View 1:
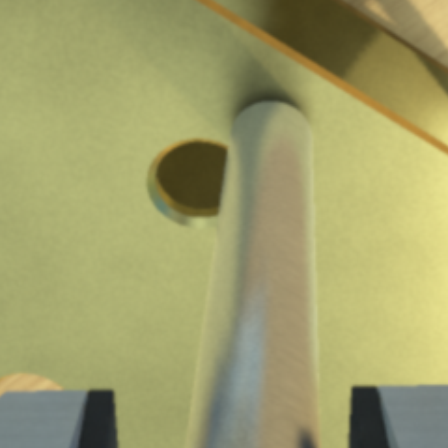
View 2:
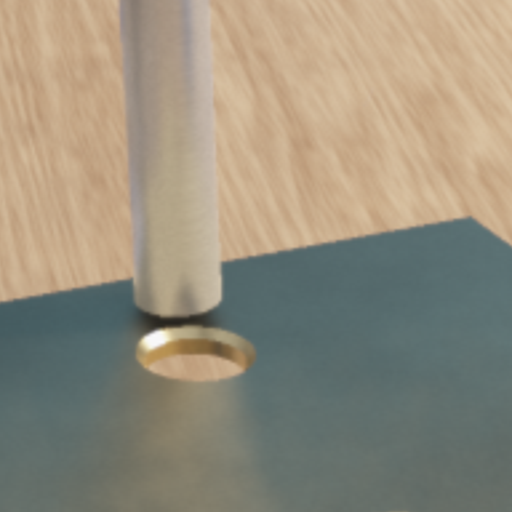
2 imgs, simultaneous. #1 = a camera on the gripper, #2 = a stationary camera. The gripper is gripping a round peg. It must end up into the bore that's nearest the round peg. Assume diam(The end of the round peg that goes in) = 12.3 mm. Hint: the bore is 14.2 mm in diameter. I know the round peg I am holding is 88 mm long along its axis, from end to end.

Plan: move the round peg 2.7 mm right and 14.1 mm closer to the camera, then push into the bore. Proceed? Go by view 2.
No. Swing the round peg's back end 4 degrees right, pivoting on its leading end. Then make that move, and push it straight in.
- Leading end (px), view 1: (271, 138)
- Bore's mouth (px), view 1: (199, 184)
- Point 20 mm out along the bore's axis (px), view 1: (191, 263)
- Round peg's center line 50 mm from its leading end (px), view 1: (258, 358)
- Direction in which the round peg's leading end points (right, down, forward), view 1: [0.06, -0.41, 0.91]
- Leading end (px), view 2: (178, 297)
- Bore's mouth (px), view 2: (196, 353)
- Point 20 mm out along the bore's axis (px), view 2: (200, 219)
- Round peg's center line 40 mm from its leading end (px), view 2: (165, 30)
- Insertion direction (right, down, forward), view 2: [-0.02, 0.89, 0.46]
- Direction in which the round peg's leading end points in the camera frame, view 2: [0.04, 0.89, 0.46]
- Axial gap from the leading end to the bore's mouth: 1.7 mm
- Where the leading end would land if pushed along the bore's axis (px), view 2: (177, 308)
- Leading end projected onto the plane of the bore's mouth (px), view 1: (270, 132)
